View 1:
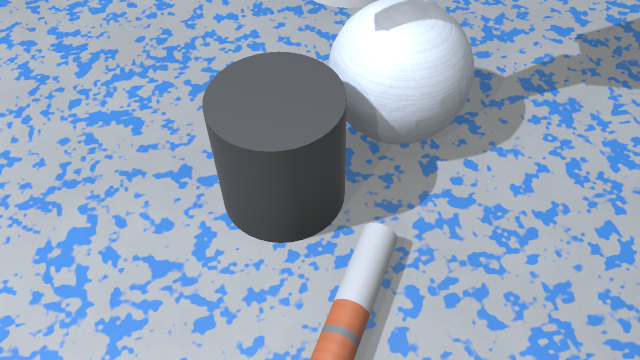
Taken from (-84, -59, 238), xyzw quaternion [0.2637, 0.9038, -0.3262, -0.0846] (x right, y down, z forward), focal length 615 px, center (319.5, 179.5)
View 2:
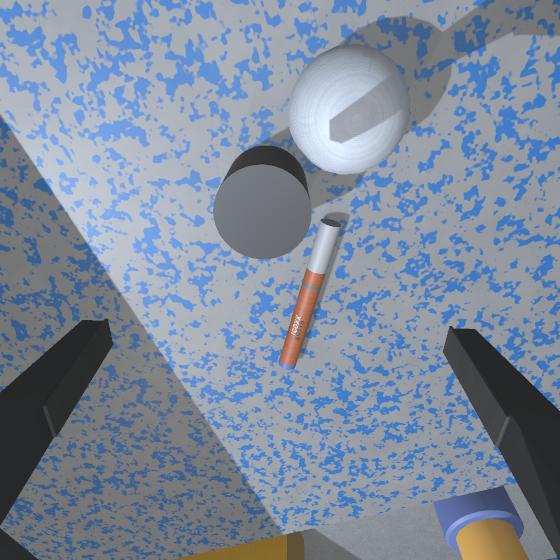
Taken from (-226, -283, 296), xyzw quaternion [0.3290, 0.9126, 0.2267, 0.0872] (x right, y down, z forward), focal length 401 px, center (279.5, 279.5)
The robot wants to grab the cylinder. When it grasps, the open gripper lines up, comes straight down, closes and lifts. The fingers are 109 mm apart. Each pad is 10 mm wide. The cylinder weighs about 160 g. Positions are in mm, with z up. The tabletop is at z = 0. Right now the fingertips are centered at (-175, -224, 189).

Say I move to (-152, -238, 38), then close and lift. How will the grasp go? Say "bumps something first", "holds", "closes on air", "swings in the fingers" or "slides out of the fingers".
holds

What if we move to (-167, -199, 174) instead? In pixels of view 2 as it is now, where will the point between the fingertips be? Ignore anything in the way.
(304, 362)

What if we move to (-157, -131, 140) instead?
(365, 409)
